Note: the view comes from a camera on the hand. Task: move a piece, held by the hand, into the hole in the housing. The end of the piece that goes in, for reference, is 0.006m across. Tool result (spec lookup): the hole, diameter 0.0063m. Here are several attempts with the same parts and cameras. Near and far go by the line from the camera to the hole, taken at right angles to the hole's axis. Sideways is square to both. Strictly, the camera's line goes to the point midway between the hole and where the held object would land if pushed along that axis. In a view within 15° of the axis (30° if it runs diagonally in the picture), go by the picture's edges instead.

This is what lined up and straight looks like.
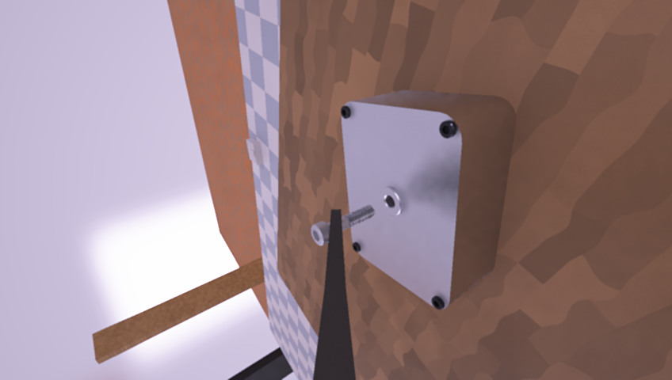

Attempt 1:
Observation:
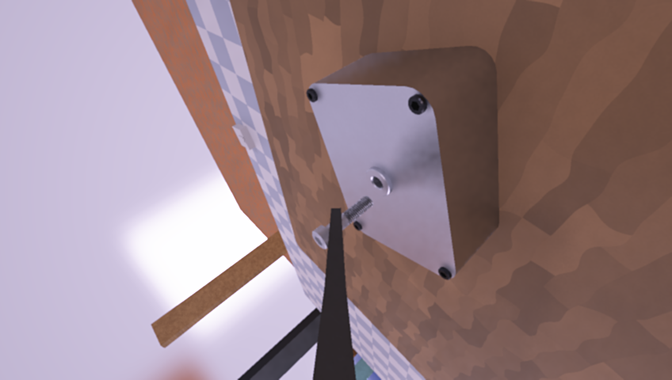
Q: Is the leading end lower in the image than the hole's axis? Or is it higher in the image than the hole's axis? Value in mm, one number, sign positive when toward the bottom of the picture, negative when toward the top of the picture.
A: 4.0
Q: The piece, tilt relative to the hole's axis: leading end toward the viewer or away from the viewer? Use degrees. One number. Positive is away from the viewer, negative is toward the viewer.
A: 0.0
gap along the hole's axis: 6.8 mm
